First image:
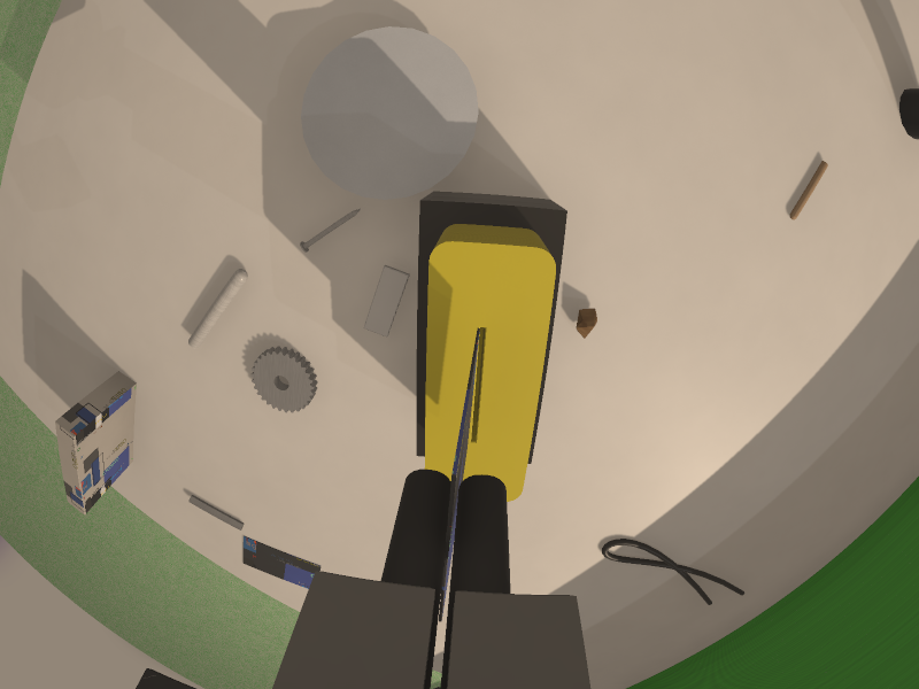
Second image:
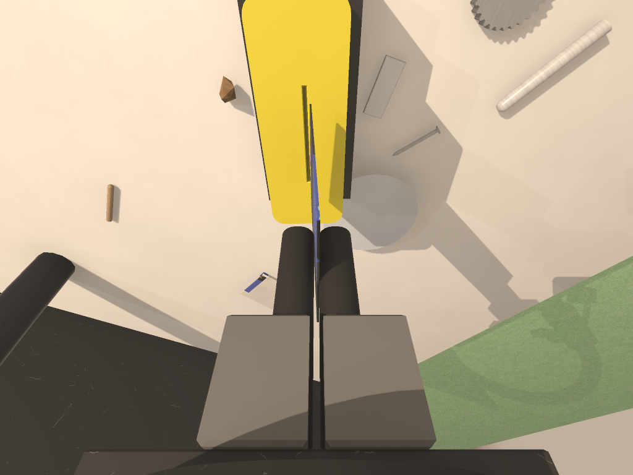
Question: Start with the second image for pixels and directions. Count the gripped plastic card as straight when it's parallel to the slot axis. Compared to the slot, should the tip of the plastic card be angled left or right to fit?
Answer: Right.

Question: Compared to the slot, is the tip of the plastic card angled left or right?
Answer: Left.

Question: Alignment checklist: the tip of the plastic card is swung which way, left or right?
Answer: left

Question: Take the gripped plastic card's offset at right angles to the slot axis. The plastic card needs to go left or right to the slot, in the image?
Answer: Left

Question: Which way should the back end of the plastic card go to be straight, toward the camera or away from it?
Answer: Toward the camera, by 2°.

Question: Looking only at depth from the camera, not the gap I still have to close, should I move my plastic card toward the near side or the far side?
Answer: Toward the near side.

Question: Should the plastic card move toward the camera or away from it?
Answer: toward
